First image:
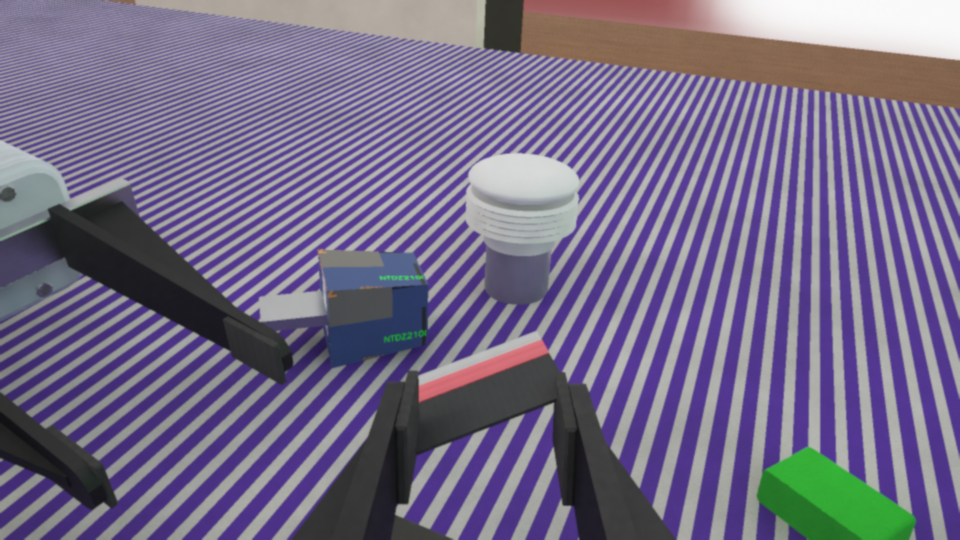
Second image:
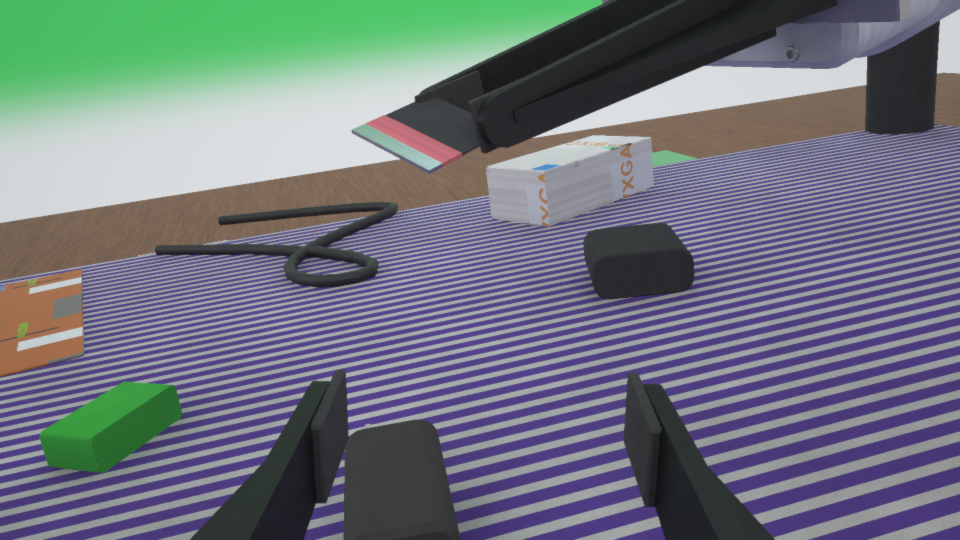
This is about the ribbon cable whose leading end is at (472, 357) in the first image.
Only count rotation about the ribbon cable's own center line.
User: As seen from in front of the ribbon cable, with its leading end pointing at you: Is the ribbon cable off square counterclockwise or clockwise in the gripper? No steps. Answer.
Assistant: clockwise
